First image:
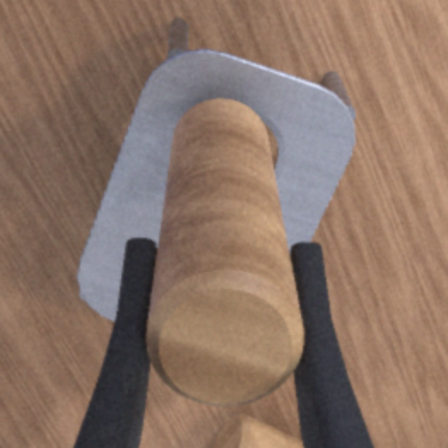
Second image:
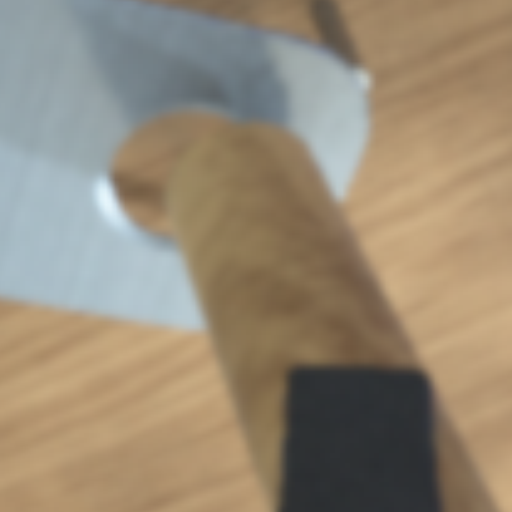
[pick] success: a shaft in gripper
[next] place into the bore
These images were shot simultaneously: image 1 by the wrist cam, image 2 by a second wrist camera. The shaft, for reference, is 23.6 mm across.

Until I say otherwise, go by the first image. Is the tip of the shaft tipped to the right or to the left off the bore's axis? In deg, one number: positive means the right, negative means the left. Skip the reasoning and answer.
1

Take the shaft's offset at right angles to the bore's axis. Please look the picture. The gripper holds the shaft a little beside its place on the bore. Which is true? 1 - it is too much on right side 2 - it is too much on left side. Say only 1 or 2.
2

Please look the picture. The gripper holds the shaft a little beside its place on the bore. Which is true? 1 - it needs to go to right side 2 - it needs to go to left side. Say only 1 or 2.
1

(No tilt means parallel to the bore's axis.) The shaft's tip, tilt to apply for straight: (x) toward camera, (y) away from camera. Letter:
x

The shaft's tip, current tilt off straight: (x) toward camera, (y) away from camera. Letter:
y

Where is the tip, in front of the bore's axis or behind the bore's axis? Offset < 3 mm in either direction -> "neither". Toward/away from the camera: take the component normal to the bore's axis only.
In front

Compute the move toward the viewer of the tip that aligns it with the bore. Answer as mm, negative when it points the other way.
-8
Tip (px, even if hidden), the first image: (220, 141)
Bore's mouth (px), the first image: (232, 156)
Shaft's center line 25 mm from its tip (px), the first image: (221, 181)
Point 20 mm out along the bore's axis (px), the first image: (235, 194)
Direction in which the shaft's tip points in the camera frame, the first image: [-0.02, -0.29, 0.96]
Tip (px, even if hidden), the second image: (240, 183)
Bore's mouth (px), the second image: (187, 180)
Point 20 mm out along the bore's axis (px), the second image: (201, 259)
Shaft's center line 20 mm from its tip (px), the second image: (273, 261)
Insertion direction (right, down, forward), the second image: [-0.21, -0.58, 0.79]
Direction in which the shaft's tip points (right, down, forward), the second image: [-0.30, -0.55, 0.78]
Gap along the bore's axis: 7 mm
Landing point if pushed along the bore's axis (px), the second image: (234, 158)
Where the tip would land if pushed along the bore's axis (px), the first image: (219, 129)

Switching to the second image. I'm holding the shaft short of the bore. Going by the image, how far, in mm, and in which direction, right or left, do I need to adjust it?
8 mm, left

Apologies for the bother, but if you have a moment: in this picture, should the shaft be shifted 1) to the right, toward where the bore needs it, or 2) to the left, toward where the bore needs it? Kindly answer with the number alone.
2
